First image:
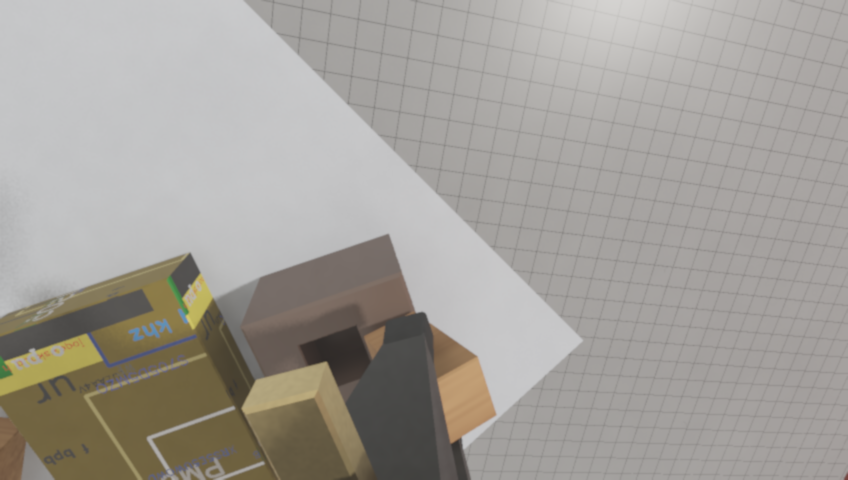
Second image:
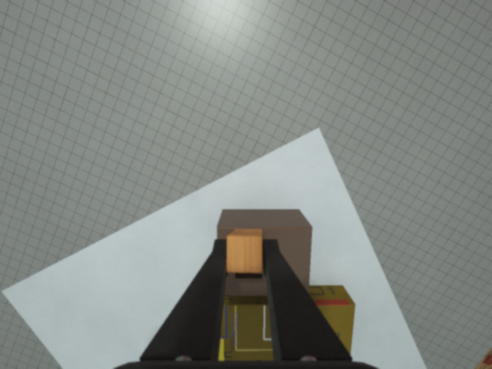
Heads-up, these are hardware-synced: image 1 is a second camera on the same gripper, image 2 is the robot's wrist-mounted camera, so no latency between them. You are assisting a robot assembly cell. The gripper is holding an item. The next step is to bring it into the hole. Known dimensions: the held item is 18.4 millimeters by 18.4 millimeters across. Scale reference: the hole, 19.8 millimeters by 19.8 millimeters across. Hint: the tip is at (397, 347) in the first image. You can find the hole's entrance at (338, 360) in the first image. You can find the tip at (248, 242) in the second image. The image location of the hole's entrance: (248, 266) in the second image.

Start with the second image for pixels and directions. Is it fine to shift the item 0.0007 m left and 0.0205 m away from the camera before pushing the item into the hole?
Not yet. Swing the item's back end 3° right and 17° away from the camera, pivoting on its tip. Then make that move, and guide it straight in.
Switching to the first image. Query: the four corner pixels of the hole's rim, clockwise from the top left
(299, 346), (356, 326), (375, 374), (320, 393)
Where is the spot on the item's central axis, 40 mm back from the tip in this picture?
(452, 399)
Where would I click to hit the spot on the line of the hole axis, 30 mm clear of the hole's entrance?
(338, 417)
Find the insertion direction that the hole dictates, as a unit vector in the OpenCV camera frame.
[-0.16, -0.30, 0.94]
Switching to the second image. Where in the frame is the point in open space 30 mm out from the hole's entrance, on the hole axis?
(249, 292)
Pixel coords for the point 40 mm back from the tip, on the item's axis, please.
(244, 253)
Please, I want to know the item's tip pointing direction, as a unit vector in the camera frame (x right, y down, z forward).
[0.07, 0.10, 0.99]
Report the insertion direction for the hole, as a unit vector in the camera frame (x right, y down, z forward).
[0.00, -0.19, 0.98]
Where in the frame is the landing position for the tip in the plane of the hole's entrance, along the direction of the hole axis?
(248, 239)
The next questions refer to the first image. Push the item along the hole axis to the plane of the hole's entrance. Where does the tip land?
(396, 340)
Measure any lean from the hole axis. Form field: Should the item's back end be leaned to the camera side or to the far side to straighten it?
The back end should be leaned 8° to the far side.
